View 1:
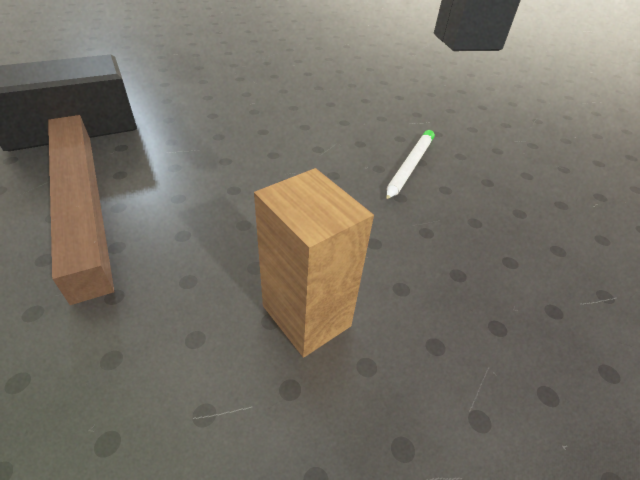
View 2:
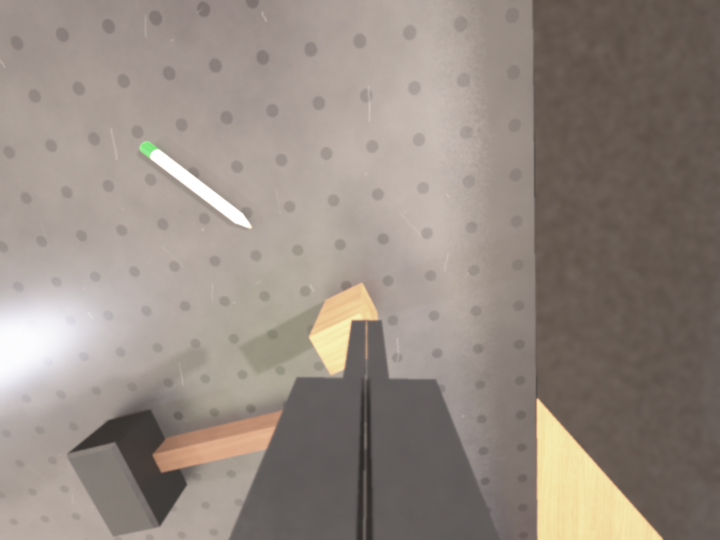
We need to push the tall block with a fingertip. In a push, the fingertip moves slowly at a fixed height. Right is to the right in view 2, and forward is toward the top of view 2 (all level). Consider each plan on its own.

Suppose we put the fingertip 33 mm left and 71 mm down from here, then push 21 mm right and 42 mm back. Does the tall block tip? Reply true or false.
true

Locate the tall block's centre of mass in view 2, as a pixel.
[348, 322]

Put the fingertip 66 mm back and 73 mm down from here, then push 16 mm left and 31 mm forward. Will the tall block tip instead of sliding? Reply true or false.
true

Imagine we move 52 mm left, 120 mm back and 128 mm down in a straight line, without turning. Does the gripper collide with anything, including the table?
Yes.
